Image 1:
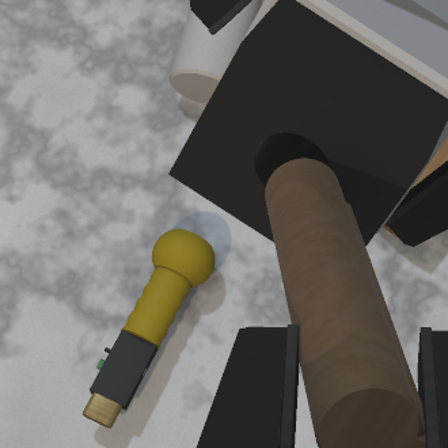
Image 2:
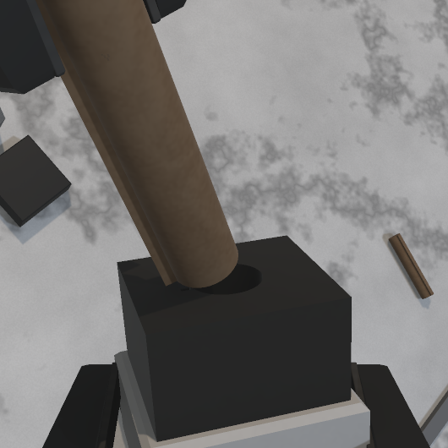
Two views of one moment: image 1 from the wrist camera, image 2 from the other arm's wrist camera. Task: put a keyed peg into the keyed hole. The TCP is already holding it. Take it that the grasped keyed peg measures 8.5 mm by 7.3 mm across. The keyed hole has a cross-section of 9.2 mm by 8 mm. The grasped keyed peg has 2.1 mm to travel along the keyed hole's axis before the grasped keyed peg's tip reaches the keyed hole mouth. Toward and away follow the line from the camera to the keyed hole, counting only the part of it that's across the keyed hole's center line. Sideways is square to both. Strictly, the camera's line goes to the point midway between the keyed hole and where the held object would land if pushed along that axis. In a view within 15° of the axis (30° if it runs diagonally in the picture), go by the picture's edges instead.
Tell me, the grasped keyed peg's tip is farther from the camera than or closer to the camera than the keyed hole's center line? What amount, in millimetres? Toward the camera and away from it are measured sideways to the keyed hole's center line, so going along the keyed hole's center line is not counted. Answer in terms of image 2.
0.4 mm closer
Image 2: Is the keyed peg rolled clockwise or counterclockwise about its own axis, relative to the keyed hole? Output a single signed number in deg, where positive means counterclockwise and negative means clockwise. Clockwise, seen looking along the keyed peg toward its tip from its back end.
0
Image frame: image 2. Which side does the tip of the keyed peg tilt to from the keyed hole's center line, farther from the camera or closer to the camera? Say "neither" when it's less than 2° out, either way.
farther
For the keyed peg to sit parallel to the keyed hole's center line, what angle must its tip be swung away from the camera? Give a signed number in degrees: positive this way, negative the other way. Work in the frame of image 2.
-23
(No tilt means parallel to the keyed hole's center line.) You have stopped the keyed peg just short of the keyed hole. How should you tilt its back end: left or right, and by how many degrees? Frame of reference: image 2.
Right, 13°
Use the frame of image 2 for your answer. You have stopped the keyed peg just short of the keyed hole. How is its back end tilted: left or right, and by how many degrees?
Left, 13°
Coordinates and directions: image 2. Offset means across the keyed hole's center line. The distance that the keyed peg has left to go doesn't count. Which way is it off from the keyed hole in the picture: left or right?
Left
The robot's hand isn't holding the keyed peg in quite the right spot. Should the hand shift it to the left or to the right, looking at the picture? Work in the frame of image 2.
It should shift it to the right.
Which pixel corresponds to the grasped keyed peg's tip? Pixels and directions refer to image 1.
[302, 191]
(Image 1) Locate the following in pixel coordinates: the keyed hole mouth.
[292, 168]
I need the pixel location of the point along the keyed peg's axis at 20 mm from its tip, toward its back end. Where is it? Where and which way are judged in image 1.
[330, 294]
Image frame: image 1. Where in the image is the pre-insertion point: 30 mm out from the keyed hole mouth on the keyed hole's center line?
[165, 360]
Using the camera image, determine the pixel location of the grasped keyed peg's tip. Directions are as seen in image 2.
[205, 262]
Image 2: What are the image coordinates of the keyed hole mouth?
[225, 278]
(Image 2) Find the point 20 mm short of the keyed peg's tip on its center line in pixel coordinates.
[141, 112]
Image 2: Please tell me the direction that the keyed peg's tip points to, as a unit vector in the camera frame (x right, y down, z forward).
[0.27, 0.67, 0.69]
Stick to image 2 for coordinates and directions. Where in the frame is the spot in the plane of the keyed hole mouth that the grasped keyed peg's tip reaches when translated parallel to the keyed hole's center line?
[206, 281]
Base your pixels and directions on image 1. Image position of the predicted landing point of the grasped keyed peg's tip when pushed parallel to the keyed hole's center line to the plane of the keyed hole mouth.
[309, 180]
